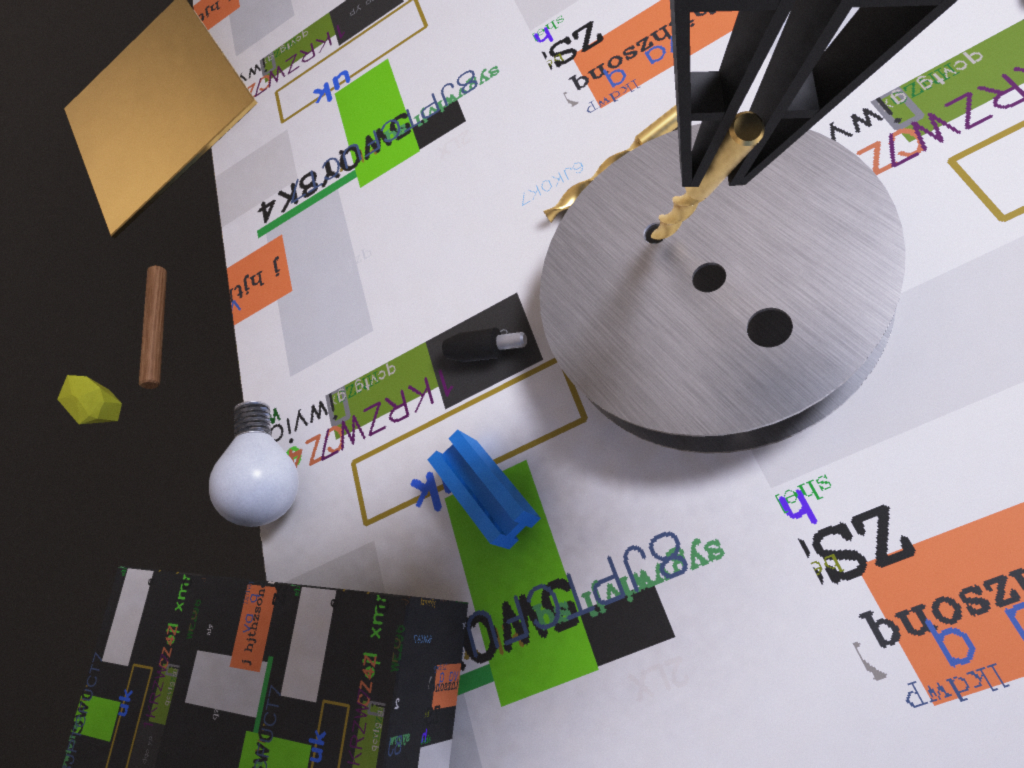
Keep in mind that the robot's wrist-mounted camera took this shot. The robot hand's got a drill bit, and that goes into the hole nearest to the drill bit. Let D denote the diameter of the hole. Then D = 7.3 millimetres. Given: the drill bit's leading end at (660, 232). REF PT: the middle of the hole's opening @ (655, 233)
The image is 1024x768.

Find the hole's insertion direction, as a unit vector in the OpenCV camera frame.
[0.39, 0.34, 0.86]
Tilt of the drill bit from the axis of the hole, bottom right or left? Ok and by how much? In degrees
Left, 16°
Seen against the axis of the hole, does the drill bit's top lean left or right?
Right
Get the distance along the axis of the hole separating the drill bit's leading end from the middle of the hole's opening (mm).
5.2 mm
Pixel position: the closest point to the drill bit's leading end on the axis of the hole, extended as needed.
(652, 224)
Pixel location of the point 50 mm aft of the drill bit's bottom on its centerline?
(705, 177)
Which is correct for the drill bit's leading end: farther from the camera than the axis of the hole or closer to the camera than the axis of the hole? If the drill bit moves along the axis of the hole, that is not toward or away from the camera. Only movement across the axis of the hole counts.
Closer
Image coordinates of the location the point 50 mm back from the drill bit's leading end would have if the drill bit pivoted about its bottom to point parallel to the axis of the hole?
(619, 125)
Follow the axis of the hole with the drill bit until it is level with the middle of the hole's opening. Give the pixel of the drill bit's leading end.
(664, 240)
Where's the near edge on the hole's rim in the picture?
(658, 241)
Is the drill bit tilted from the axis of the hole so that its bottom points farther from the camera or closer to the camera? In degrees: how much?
Farther, 25°
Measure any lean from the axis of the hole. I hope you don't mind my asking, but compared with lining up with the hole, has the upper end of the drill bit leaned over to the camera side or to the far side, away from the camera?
Camera side
